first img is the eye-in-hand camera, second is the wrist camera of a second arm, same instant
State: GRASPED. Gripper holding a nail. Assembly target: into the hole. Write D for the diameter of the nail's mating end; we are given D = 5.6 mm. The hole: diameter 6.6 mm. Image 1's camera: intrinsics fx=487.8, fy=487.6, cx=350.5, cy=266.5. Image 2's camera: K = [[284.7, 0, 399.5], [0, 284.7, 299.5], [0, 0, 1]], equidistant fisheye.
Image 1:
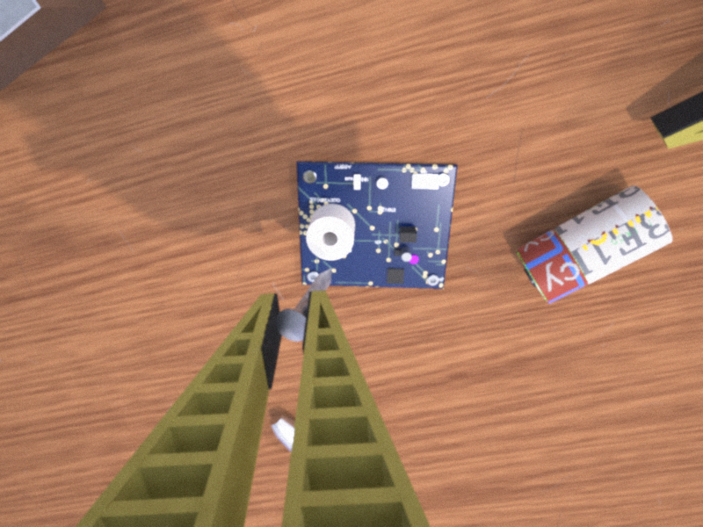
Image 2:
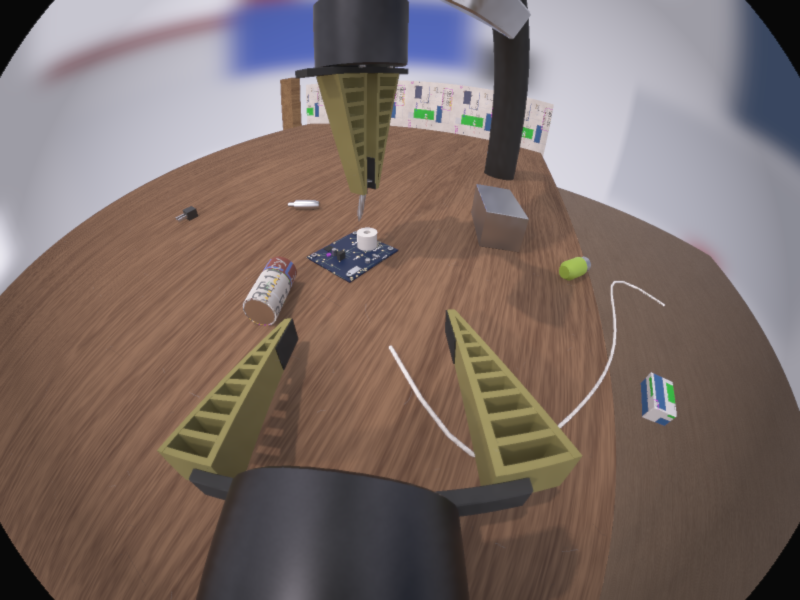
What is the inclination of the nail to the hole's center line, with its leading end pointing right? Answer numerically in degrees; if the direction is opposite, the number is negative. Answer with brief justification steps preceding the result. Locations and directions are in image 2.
Leading end at (359, 221)
20 mm back along its center line: (362, 200)
If it were straight, that would be at (358, 201)
The difference has a component of 3.5 px right
At about 1.11 px/mm, that's 3.5 / 1.11 = 3.2 mm
Its tail end leans asin(3.2 / 20) = 9° that way, so its leading end points left
Answer: -9

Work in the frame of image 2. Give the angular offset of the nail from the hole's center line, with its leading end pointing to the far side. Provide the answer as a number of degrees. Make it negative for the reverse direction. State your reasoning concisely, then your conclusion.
If it were straight, the nail would be seen about 64° from end-on
It's seen about 74° from end-on
Its tail end leans 74 - 64 = 10° to the far side, so its leading end points to the near side
Answer: -10

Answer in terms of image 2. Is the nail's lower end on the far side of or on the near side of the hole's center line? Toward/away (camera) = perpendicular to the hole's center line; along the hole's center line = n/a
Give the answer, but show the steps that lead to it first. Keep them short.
Image 2: leading end at (359, 221), hole at (367, 232)
Image 1: leading end at (330, 269), hole at (329, 239)
Let g be the gap along the axis, d the offset away from image 2's camera, and s the offset to the right in image 2
s ≈ -7.3 mm
In image 2 it looks 10.1 mm out along the axis: 0.88 g + 0.47 d + 0.01 s = 10.1
In image 1 it looks 2.7 mm across the axis (right is positive): -0.57 d - 0.82 s = 2.7
Solving: g = 8.5 mm, d = 5.8 mm
Answer: Far side

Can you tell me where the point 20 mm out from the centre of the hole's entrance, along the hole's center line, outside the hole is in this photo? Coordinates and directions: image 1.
(325, 262)

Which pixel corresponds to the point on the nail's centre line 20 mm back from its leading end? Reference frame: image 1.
(313, 295)

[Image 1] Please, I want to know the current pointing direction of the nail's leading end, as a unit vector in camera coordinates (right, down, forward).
[0.28, -0.46, 0.85]

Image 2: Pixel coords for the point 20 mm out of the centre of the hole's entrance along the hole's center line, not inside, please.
(366, 212)

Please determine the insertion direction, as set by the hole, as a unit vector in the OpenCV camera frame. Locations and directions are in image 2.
[-0.05, 0.75, 0.66]

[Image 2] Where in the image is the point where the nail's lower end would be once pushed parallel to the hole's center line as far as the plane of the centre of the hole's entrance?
(359, 229)

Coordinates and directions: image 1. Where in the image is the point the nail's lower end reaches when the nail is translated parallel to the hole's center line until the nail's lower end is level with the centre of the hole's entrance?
(332, 259)

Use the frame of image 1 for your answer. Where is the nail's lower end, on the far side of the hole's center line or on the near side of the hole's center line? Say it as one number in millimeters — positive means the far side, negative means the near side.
+8.9

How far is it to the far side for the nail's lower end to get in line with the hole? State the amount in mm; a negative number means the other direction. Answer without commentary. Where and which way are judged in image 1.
-8.9
